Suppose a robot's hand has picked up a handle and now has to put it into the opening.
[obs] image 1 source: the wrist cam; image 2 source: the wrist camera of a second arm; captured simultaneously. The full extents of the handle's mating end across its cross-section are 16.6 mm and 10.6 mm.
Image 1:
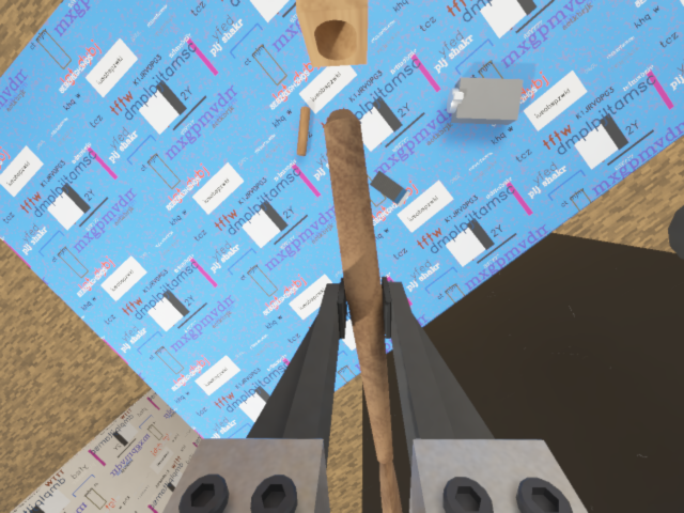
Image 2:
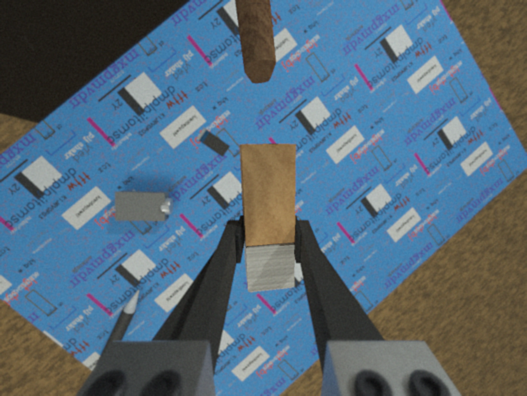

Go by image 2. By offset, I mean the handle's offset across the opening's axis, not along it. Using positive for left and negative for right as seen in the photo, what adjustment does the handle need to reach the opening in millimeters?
-0.7 mm
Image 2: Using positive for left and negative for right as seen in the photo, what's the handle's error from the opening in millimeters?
+0.7 mm
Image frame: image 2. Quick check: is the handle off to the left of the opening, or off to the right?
It's off to the left.
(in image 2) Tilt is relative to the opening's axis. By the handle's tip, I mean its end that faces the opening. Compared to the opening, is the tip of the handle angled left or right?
Right.
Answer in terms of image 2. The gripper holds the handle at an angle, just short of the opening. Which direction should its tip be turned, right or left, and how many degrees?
Left, 6 degrees
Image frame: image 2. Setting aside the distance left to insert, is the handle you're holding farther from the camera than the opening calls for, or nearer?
Nearer
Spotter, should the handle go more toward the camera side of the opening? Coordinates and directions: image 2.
No
